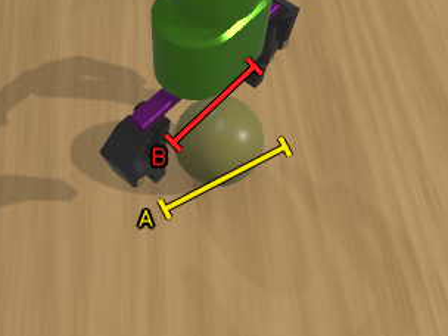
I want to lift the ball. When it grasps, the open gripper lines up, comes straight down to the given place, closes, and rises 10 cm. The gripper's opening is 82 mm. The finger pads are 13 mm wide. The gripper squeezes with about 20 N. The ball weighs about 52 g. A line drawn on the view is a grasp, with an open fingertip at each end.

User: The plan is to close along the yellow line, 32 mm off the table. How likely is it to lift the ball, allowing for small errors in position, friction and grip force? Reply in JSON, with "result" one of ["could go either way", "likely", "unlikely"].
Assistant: {"result": "unlikely"}
